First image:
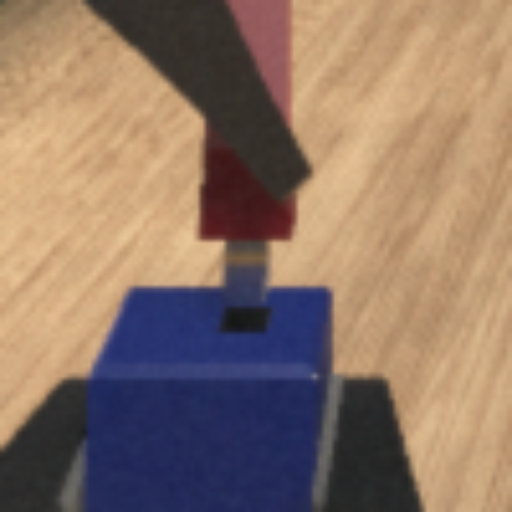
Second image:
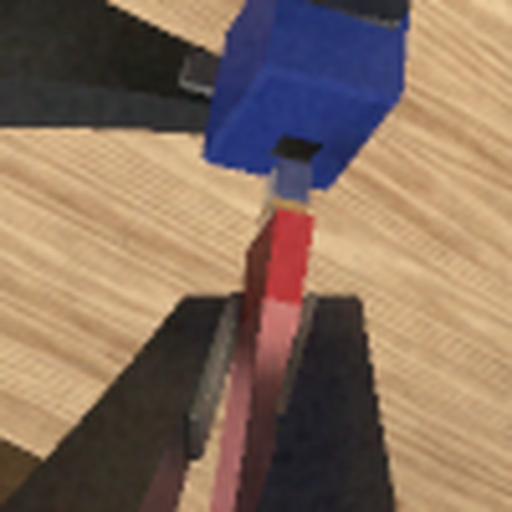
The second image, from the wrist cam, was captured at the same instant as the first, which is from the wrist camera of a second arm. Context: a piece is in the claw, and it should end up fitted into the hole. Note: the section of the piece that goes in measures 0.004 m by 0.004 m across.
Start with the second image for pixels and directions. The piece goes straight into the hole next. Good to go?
Yes. It's lined up and straight, so slide it straight in.
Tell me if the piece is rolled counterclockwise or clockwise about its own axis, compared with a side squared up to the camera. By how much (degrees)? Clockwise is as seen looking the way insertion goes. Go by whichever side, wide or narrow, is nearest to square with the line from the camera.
Hard to tell from this view: somewhere between 26 degrees clockwise and 36 degrees counterclockwise. A closer look or another angle would help.
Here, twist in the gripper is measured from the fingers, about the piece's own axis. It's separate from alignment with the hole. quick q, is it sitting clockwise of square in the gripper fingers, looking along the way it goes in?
yes
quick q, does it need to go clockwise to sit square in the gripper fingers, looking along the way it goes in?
no
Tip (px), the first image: (247, 299)
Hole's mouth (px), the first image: (245, 319)
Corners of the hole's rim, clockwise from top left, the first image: (226, 307), (272, 307), (265, 332), (218, 332)
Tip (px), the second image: (290, 168)
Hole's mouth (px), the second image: (295, 149)
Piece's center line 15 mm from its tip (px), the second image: (268, 319)
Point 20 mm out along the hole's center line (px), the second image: (265, 352)
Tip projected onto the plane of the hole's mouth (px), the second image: (293, 149)
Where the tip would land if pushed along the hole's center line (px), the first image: (247, 320)
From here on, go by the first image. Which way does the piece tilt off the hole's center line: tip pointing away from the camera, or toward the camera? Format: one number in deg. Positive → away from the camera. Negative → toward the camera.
0
